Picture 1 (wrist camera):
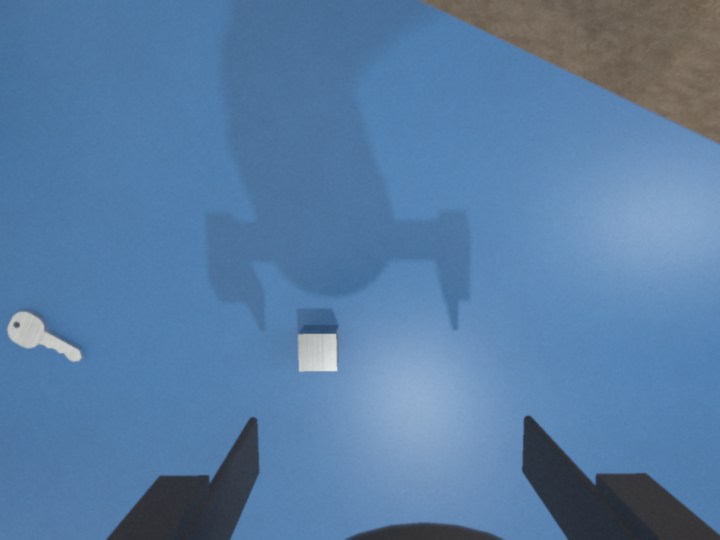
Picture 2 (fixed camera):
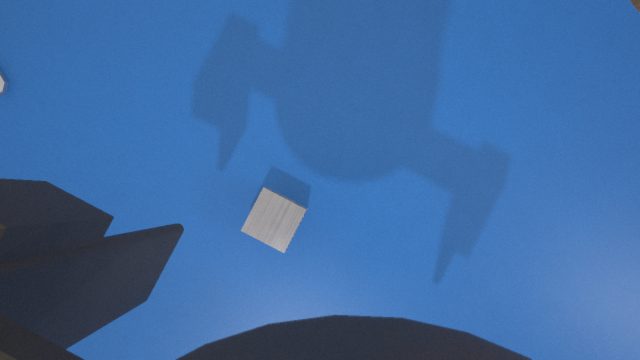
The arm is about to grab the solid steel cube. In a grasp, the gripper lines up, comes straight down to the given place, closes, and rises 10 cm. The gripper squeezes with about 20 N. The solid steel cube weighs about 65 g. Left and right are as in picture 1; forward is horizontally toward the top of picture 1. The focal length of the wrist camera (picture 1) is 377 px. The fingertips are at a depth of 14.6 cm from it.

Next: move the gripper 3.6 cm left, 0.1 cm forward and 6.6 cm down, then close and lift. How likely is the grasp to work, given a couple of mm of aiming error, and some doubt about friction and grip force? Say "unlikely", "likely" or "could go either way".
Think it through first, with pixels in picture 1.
Open fingertips: (227, 379) and (408, 377)
Their height above the table: 1.1 cm
Way in: clear.
The fingers overlap it by 0.9 cm from their tips.
Width at the pads: 1.9 cm
Once gripped, the pads press on it head-on.
Weight: about 65 g
Center of mass: (319, 347), 0.9 cm horizontally from the middle of where it's gripped
The pads can hold that.
Answer: likely

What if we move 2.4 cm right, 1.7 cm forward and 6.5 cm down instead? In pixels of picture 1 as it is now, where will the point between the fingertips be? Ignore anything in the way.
(424, 351)

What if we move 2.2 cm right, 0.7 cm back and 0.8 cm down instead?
(441, 450)
